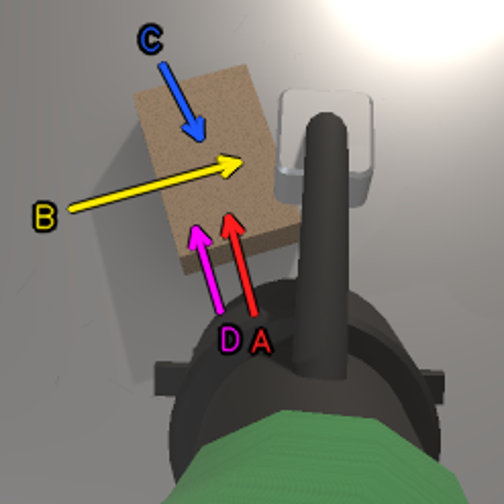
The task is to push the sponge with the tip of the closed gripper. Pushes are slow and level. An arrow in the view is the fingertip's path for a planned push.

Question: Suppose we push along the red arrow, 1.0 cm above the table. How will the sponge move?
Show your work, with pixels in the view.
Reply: The push goes from (254, 313) to (228, 217).
In the view, it goes mostly up.
The center of mass is at (215, 167).
The push's line passes through the center of mass.
Pushing up, through the center of mass, slides it with almost no turn.
Answer: It slides along with almost no turn.
